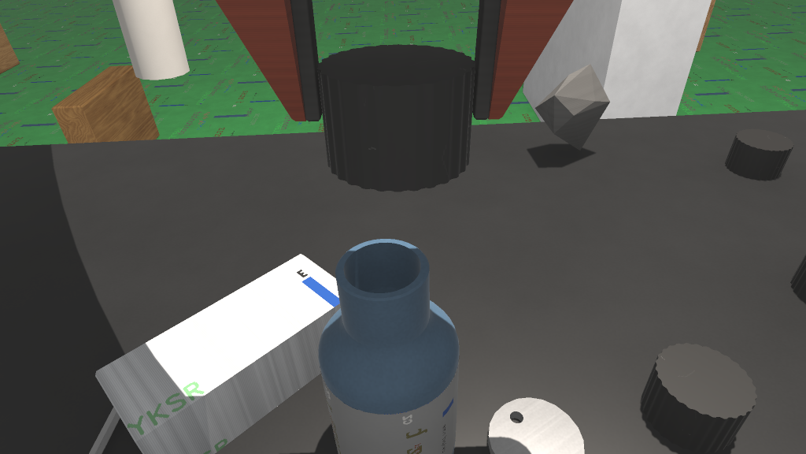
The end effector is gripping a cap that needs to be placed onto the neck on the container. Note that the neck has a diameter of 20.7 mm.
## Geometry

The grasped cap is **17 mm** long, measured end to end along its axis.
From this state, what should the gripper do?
Tilt the cap's top 3° to the near side, pivoting on its lower end. Move the cap 5 mm left and 2 mm to the far side. Then guide it straight on.

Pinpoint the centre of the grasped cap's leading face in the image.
(398, 158)

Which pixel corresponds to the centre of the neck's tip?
(382, 266)

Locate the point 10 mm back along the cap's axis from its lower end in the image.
(397, 104)

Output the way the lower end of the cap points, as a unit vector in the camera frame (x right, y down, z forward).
[0.02, 0.84, 0.54]

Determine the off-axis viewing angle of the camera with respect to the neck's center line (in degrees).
50°

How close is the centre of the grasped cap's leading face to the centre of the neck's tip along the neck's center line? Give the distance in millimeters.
28 mm

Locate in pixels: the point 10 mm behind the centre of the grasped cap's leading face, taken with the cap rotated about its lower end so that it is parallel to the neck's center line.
(396, 105)

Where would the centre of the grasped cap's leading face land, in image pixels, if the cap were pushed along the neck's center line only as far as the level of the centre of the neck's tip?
(403, 271)
